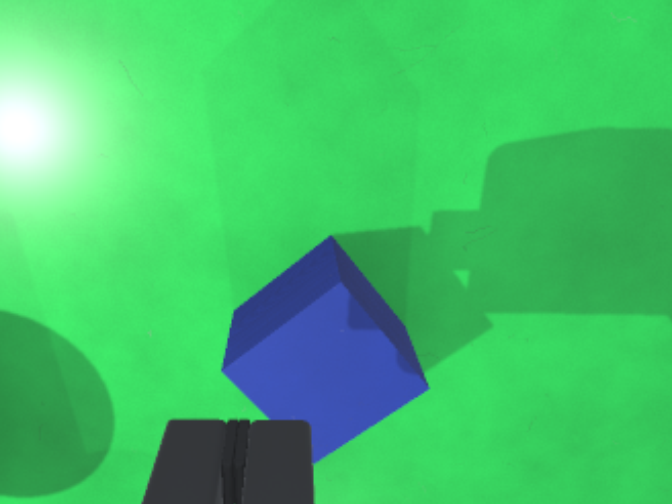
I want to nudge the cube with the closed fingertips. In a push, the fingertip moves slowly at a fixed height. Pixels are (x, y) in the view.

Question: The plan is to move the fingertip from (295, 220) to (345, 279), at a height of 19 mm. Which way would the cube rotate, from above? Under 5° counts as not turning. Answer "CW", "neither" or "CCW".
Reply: CW
